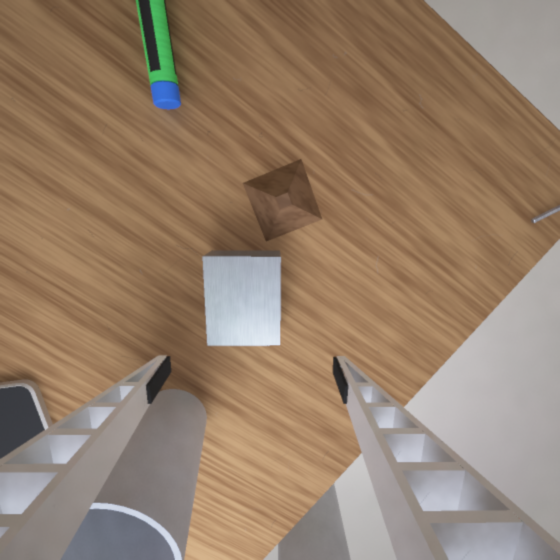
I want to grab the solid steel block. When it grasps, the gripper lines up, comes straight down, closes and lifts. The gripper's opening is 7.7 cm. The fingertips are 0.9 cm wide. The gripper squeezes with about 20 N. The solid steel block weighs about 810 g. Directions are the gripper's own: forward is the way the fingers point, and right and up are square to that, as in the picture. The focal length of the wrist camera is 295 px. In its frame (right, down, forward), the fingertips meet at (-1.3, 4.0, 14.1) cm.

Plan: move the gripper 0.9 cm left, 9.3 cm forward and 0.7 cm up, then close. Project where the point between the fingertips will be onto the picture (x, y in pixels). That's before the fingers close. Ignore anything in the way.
(249, 294)

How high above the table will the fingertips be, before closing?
0.7 cm

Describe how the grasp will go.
It's held firmly, and lifts cleanly.
